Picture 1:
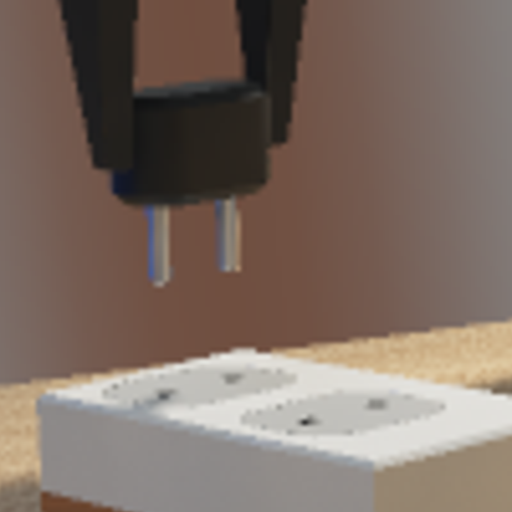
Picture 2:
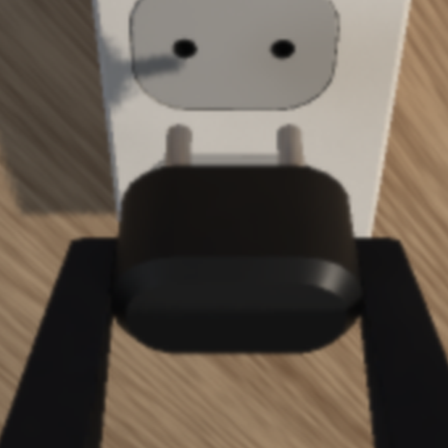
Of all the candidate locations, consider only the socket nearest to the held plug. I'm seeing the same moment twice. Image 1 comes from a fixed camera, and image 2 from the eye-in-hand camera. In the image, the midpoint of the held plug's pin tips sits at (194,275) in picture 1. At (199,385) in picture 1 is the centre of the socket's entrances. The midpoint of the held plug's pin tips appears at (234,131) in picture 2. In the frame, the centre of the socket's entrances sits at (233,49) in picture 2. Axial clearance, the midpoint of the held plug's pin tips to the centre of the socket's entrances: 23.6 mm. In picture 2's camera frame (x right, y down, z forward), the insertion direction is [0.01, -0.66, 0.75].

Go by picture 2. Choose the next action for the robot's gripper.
It's lined up and straight, so guide it straight in.
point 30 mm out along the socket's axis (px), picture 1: (193,245)
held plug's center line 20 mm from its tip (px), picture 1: (191,180)
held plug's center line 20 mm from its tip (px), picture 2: (235,218)
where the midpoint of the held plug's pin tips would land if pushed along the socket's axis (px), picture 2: (233,48)
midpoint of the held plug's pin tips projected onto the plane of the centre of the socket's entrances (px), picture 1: (199,385)
